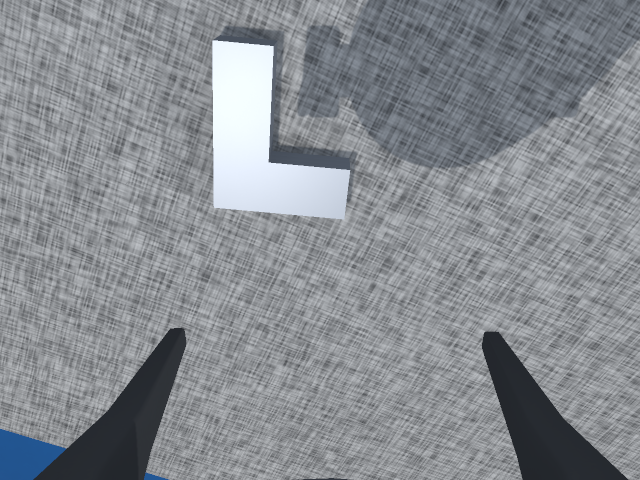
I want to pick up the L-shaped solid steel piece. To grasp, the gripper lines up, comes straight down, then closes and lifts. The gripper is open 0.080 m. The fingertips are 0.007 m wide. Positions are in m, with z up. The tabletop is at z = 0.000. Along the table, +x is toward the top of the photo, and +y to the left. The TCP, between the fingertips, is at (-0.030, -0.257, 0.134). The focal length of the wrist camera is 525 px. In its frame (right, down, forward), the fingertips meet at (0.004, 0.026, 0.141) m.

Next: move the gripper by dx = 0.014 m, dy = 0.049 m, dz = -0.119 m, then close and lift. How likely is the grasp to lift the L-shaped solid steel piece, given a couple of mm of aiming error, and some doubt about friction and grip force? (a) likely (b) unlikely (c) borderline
c
